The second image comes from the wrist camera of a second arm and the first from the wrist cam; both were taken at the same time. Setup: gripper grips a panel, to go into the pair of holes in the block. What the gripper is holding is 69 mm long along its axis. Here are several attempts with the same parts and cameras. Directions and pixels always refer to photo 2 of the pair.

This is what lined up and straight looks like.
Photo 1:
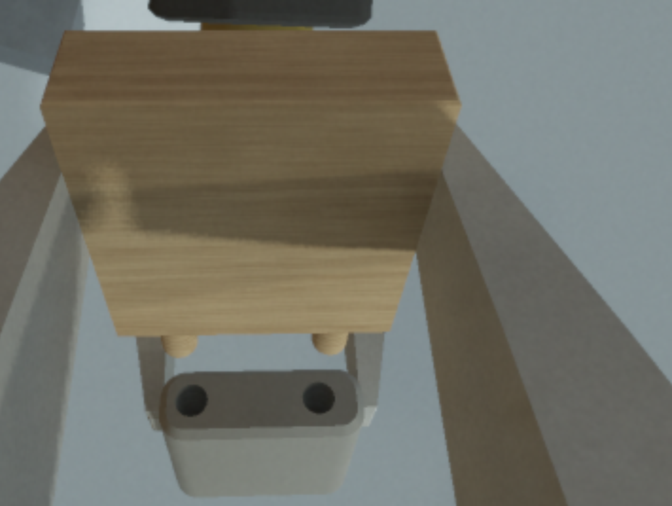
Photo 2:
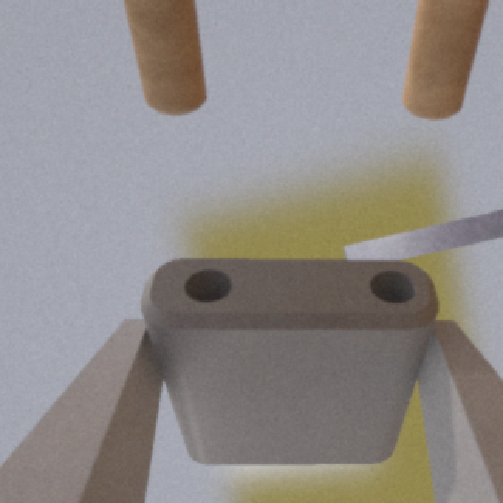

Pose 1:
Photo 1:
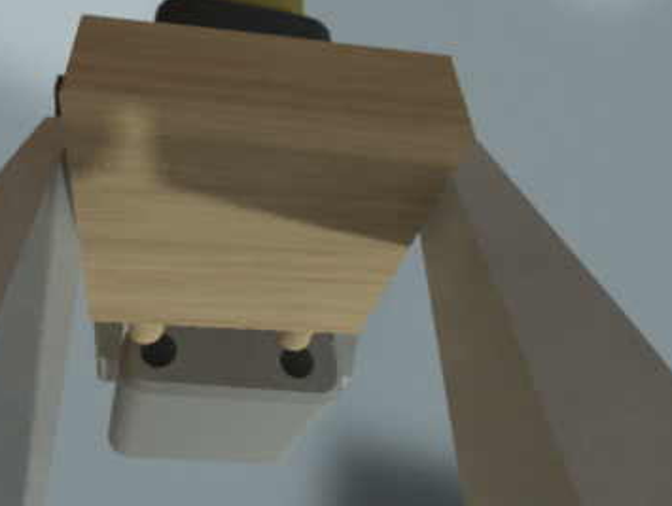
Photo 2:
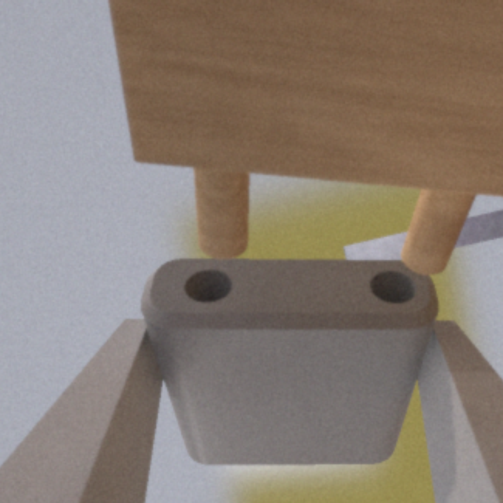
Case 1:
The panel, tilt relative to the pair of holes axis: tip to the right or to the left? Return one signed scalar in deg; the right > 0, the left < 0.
-5

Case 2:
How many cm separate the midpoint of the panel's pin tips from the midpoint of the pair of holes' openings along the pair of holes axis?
0.8 cm

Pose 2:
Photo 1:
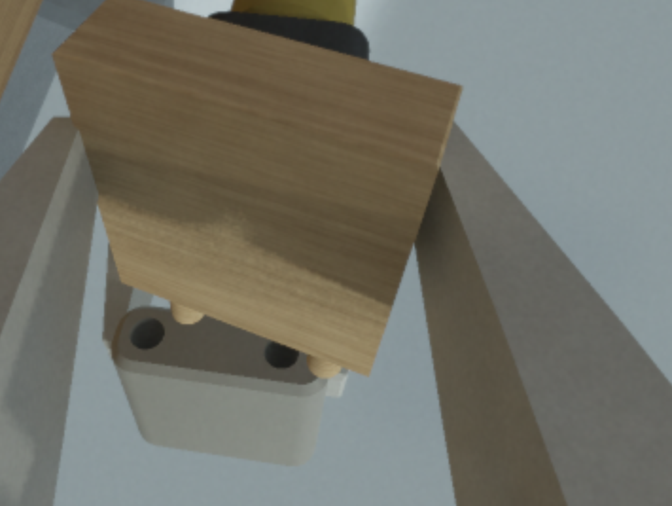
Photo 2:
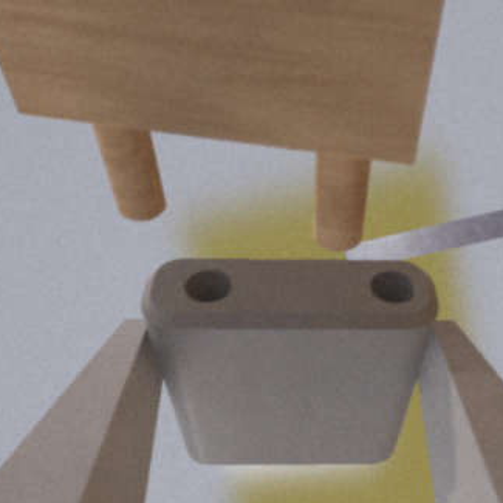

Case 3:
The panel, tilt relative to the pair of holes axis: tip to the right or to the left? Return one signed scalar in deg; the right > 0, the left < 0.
0

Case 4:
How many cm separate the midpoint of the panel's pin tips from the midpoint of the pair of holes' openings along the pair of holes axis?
1.0 cm
